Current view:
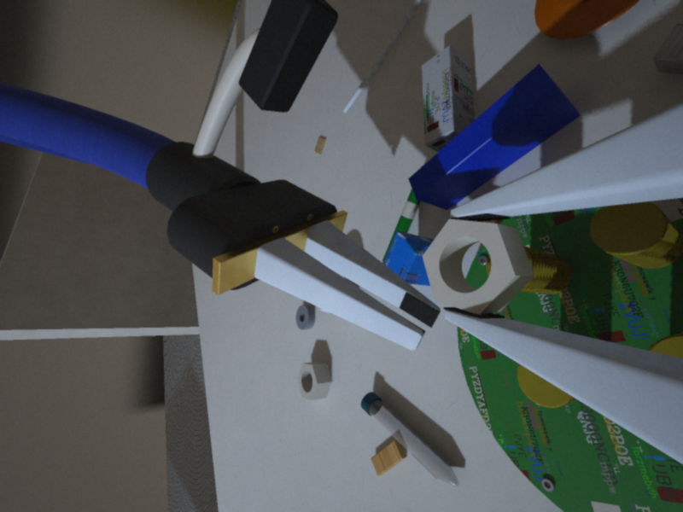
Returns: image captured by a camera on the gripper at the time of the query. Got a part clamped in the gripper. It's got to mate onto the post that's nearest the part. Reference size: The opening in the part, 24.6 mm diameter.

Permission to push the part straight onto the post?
No. Tilt the part's rear end 4° toward the top of the picture and 4° to the far side, pivoting on its leading end. Shift the part 2.3 mm toward the top of the picture and 2.6 mm to the near side. Then push it straight on.
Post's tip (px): (507, 265)
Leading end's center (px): (485, 266)
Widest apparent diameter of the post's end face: 44 px
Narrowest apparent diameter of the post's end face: 42 px
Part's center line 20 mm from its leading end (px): (463, 264)
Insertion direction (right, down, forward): [0.78, 0.11, 0.62]
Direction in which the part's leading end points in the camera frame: [0.75, 0.04, 0.66]
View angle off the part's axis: 26°
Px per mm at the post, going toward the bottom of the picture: 2.0
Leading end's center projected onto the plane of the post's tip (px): (501, 269)
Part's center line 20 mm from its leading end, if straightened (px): (462, 261)
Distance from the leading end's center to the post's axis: 3.5 mm
